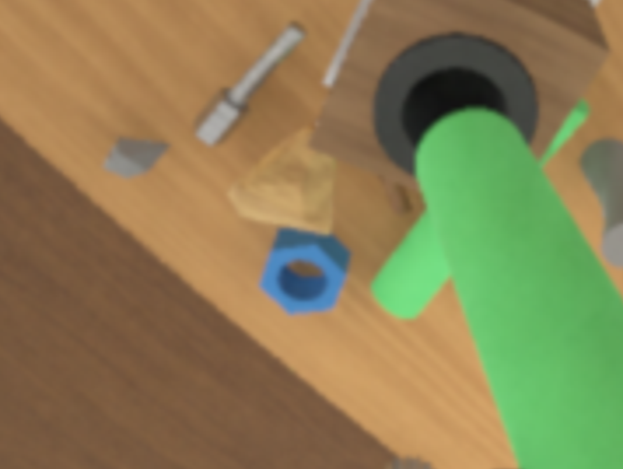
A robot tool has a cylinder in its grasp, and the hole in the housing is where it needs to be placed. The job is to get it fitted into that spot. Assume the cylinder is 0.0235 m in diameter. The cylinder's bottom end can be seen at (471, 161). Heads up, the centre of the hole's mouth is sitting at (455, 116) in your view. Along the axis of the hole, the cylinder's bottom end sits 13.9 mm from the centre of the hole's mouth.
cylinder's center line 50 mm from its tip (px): (530, 286)
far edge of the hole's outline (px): (452, 163)
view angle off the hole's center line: 25 degrees
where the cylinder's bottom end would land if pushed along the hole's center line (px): (471, 133)
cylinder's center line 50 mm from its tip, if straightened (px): (468, 304)
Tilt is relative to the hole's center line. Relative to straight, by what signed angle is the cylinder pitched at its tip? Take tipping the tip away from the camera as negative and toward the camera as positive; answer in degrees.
-4°
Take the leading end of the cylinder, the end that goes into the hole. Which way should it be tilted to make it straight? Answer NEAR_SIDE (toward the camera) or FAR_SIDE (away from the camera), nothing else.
NEAR_SIDE
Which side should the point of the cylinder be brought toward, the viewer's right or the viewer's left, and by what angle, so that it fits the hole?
The viewer's right, 12°
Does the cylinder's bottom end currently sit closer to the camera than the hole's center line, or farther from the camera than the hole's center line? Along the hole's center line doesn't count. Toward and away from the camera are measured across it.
farther
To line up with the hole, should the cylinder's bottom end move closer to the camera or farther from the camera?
closer
